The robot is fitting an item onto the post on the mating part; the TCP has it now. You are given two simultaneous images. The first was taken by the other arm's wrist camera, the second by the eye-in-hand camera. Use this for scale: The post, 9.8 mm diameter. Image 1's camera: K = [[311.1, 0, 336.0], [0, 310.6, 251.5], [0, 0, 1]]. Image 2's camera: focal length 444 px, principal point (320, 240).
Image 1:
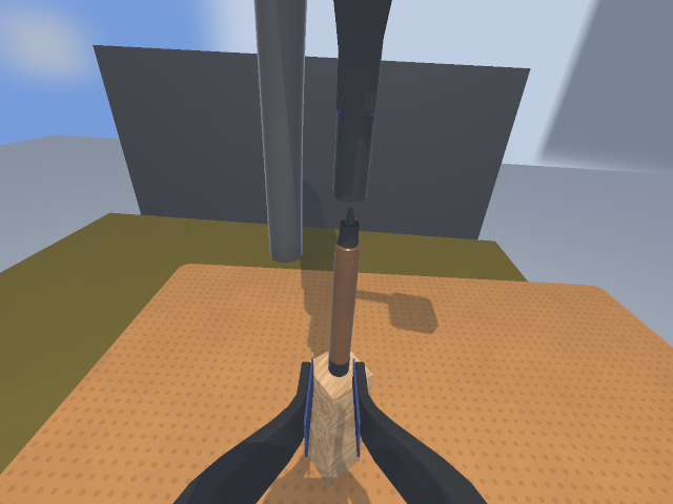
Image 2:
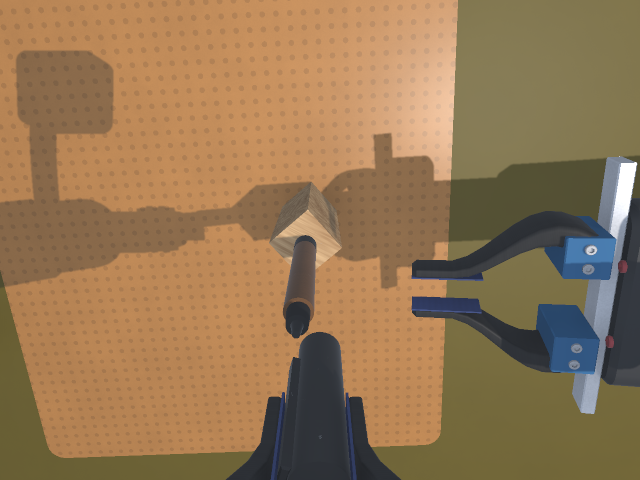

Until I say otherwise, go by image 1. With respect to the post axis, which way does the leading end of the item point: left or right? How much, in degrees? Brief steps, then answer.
Leading end at (349, 196)
20 mm back along its center line: (353, 146)
If it were straight, that would be at (353, 146)
The difference has a component of 0.3 px right
At about 2.6 px/mm, that's 0.3 / 2.6 = 0.1 mm
Its rear end leans asin(0.1 / 20) = 0° that way
So: 0°
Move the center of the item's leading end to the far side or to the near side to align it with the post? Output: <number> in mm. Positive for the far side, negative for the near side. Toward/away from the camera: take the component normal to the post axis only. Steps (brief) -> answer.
Image 1: leading end at (349, 196), post at (350, 208)
Image 2: leading end at (319, 350), post at (296, 335)
Let g be the gap along the axis, d the offset away from image 1's camera, and s the offset to the right in image 1
s ≈ -0.9 mm
In image 1 it looks 5.0 mm out along the axis: 0.93 g + 0.37 d = 5.0
In image 2 it looks 8.7 mm across the axis (right is positive): -0.99 d - 0.11 s = 8.7
Solving: g = 8.8 mm, d = -8.7 mm
So: +8.7
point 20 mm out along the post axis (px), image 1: (354, 164)
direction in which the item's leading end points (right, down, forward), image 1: [-0.05, 0.87, 0.49]
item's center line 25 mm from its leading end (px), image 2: (319, 395)
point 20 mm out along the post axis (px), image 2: (292, 366)
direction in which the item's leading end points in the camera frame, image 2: [0.00, -0.28, 0.96]
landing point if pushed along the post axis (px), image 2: (319, 337)
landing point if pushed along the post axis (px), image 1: (348, 215)
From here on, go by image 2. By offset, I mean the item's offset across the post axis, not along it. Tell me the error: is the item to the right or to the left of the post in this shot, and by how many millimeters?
To the right, 8.7 millimeters
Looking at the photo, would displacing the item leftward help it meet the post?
Yes
